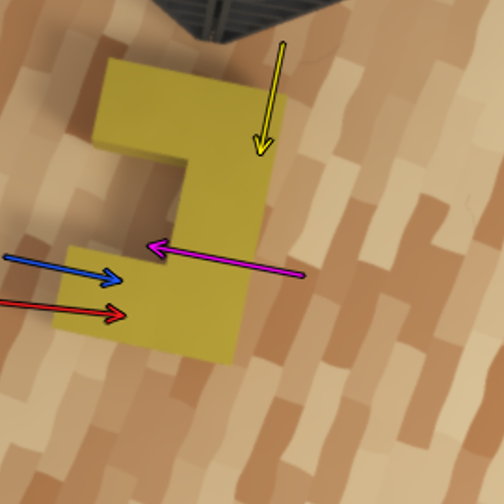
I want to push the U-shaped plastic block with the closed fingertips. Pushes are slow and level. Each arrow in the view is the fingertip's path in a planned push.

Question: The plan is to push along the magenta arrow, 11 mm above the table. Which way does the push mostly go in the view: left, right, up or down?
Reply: left

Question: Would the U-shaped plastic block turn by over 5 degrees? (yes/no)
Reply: yes
